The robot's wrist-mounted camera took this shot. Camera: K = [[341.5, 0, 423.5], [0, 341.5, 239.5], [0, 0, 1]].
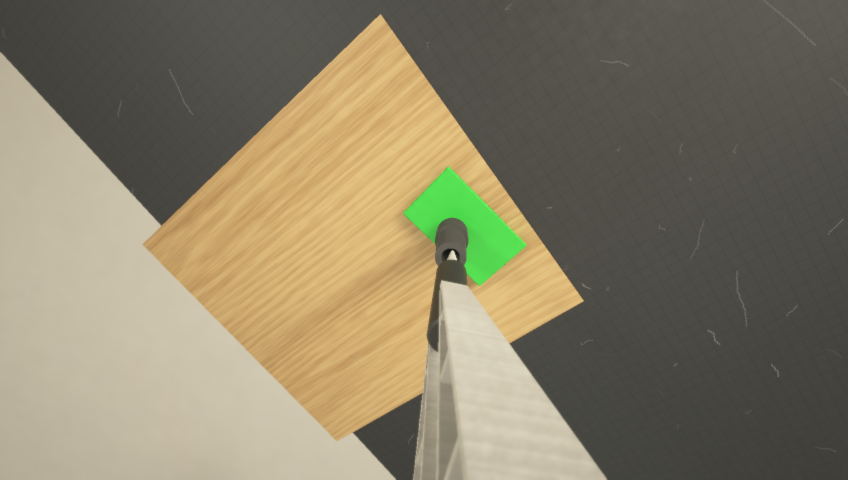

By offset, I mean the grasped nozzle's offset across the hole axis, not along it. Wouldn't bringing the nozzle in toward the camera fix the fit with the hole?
No
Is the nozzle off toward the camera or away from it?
toward
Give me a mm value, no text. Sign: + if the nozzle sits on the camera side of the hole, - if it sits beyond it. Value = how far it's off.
4.4
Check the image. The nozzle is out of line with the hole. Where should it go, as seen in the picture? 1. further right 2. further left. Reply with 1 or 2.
2
